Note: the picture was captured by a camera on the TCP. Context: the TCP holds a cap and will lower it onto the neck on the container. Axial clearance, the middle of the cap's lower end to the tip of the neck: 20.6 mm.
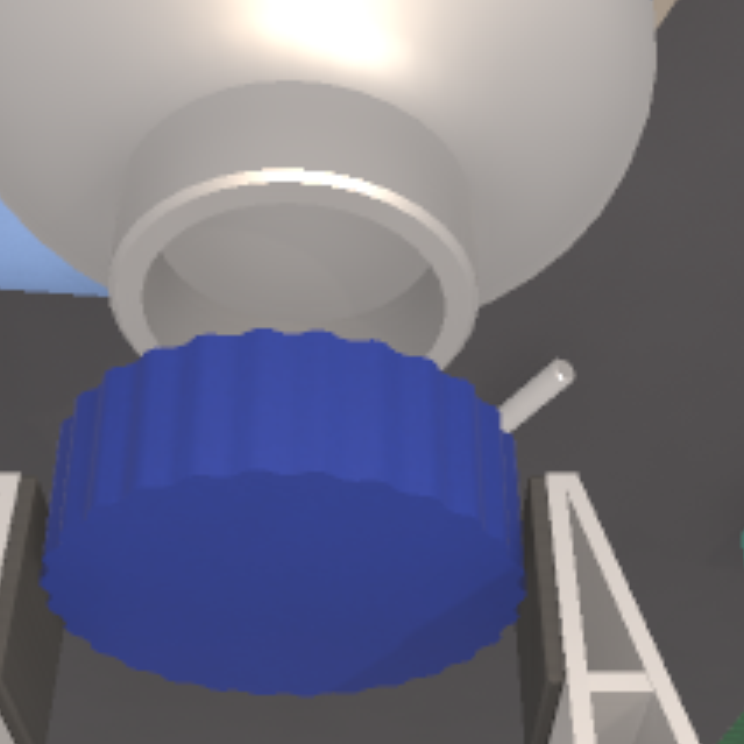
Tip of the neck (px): (294, 313)
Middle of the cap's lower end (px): (289, 475)
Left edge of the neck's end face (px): (116, 304)
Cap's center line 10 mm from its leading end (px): (286, 563)
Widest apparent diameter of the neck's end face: 356 px
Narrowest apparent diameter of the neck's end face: 233 px
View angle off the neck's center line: 50.2°
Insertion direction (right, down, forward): [0.00, -0.88, 0.47]
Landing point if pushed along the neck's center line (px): (294, 311)
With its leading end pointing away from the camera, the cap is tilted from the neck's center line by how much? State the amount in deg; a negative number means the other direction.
0.2
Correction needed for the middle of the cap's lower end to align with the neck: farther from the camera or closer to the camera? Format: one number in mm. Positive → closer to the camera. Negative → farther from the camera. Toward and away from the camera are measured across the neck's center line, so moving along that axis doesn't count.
-0.2
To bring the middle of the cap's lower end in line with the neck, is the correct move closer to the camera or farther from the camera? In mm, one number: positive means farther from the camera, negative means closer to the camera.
0.2
